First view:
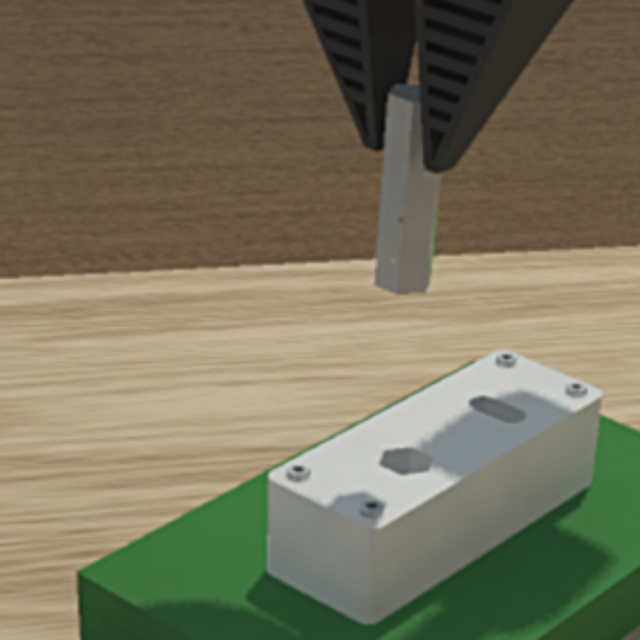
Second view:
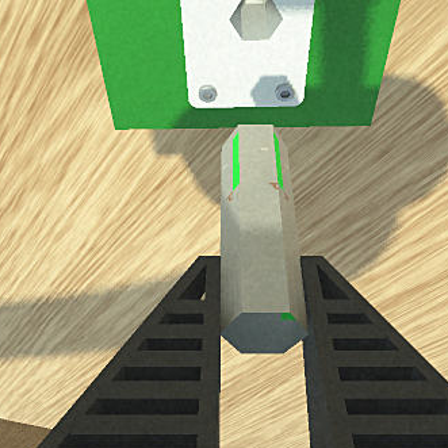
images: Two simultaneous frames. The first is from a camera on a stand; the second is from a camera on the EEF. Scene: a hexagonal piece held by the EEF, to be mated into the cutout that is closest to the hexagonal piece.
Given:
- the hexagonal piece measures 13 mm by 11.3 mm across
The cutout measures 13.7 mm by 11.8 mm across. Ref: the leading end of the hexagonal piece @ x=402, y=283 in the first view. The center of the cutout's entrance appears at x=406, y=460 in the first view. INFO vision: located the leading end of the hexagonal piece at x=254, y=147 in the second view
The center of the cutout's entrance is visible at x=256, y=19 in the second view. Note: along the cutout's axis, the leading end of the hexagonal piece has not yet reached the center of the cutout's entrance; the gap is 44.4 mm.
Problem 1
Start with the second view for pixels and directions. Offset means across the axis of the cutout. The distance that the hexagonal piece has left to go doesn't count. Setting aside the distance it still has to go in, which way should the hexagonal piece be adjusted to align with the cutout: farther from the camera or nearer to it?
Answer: Nearer
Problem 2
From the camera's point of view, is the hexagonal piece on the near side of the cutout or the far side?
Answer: The far side.
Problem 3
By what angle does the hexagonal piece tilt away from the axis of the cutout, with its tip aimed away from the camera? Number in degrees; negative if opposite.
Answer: 3
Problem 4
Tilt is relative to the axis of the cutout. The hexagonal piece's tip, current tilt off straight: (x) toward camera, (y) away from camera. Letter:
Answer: y
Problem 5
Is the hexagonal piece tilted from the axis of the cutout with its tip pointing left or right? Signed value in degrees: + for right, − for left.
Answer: 0
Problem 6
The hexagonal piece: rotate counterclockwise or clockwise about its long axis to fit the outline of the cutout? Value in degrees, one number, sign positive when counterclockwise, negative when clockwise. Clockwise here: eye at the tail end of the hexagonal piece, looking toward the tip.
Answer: 1
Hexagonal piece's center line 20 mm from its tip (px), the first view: x=410, y=194
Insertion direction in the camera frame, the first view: [-0.07, 0.82, 0.57]
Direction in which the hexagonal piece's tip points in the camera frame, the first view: [-0.09, 0.84, 0.53]
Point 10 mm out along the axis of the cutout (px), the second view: x=258, y=41
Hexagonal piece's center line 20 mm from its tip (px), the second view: x=258, y=222
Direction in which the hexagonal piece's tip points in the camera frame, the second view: [0.00, -0.71, 0.71]
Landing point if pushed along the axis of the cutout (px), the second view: x=247, y=27
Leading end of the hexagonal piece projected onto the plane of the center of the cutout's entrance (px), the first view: x=392, y=461
